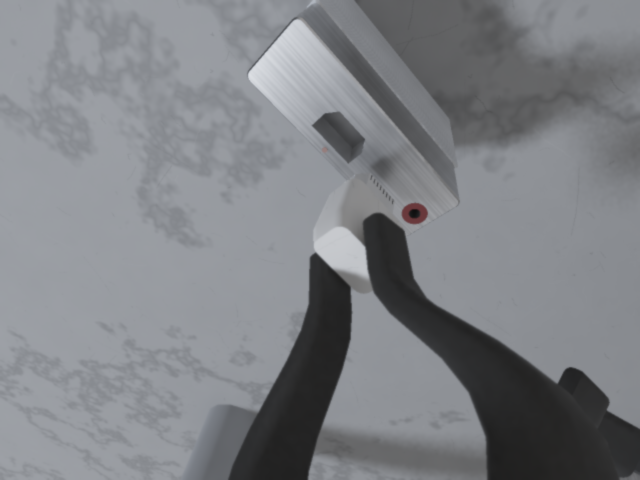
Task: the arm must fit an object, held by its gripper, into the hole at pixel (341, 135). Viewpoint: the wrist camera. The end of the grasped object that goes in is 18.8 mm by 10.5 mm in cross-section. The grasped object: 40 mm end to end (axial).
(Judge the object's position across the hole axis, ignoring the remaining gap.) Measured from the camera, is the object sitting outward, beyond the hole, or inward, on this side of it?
Outward
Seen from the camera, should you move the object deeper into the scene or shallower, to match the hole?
Shallower
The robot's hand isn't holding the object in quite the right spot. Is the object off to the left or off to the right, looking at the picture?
It's off to the right.
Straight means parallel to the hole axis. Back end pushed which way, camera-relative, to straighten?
Away from the camera.
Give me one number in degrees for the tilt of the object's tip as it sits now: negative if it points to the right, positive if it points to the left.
-3.6°
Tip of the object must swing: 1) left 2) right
1
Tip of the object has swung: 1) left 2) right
2
